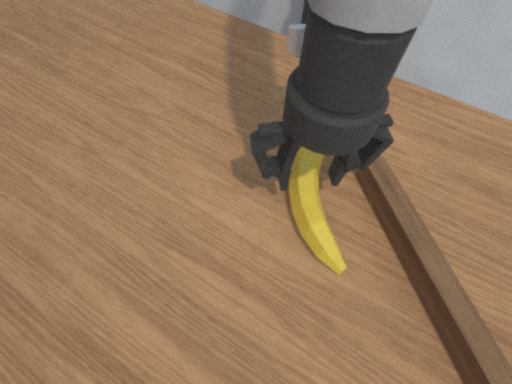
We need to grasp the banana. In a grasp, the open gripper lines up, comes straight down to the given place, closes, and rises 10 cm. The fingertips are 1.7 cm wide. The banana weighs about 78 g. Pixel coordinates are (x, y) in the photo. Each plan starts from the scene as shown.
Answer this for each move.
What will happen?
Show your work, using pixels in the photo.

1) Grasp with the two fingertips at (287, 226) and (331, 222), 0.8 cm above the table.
Way in: clear.
The fingers overlap it by 1.9 cm from their tips.
Width at the pads: 3.2 cm
Once gripped, the pads press on it about 5° from head-on.
Weight: about 78 g
Center of mass: (310, 191), 3.8 cm horizontally from the middle of where it's gripped
The pads can hold that.
Answer: It's held firmly, and lifts cleanly.

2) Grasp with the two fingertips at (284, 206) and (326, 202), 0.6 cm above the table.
Way in: clear.
The fingers overlap it by 2.1 cm from their tips.
Width at the pads: 3.1 cm
Once gripped, the pads press on it head-on.
Weight: about 78 g
Center of mass: (310, 191), 1.4 cm horizontally from the middle of where it's gripped
The pads can hold that.
Answer: It's held firmly, and lifts cleanly.
